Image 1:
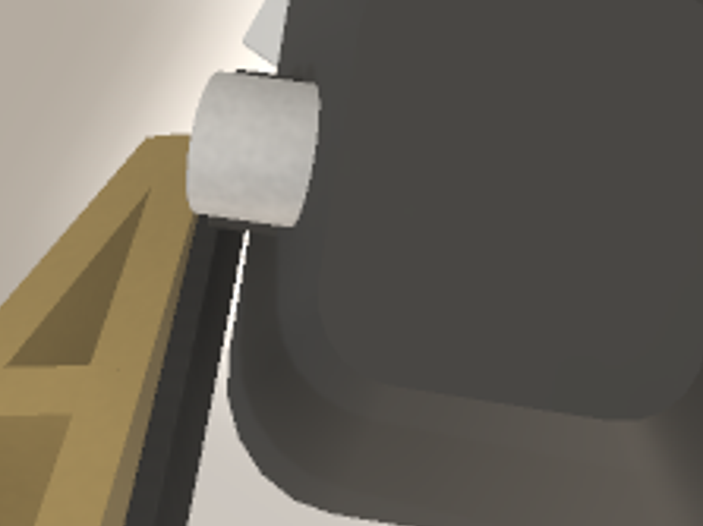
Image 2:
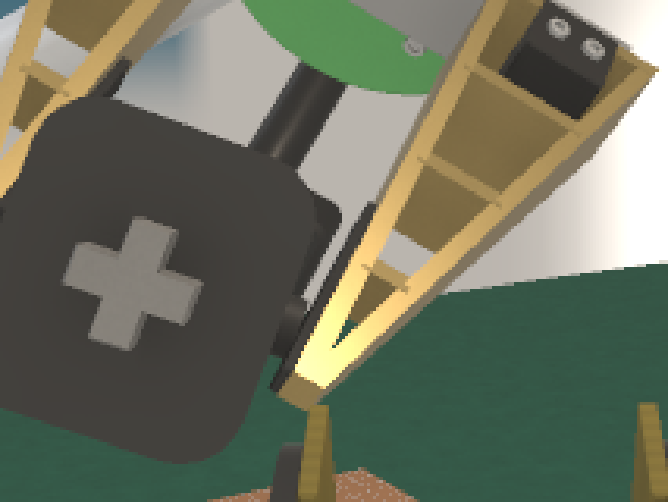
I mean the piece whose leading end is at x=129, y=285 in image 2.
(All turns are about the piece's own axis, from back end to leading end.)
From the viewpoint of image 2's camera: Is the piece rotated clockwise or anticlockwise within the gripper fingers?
Anticlockwise
